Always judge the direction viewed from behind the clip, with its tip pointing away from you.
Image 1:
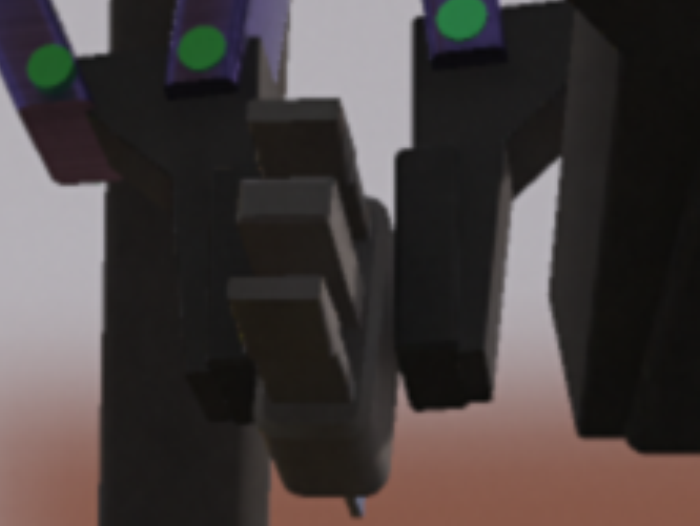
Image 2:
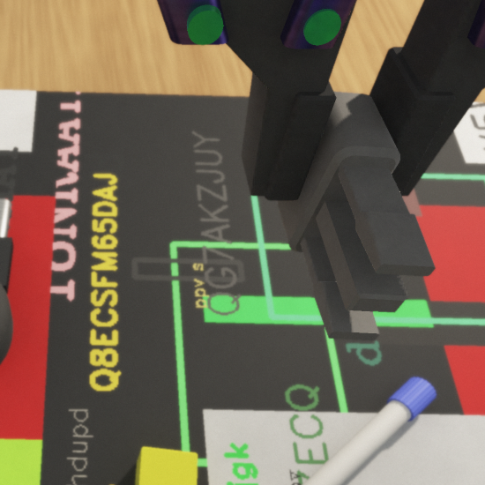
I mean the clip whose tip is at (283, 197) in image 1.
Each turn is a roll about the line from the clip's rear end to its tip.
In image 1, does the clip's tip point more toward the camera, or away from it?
Toward
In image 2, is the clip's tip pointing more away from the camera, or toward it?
Toward
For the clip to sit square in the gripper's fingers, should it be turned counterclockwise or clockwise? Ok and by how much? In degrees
5 degrees clockwise
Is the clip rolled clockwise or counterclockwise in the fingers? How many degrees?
5 degrees counterclockwise
